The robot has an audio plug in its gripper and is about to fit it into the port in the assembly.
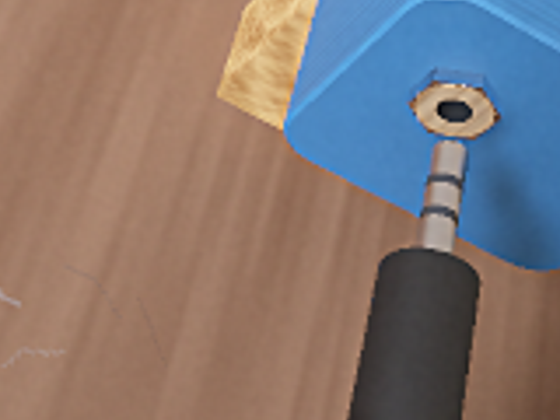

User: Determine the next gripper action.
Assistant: Move the audio plug 4 mm to the far side. Then push it straight in.
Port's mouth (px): x=454, y=110
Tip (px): x=451, y=147
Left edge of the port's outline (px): x=436, y=107
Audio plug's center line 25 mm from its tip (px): x=408, y=394
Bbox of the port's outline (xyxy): [436, 98, 473, 122]
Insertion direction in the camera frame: [0.14, -0.67, 0.73]
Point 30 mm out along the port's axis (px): x=410, y=386
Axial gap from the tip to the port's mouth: 8 mm
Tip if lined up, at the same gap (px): x=444, y=171
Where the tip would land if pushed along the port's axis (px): x=460, y=86
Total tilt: 1°
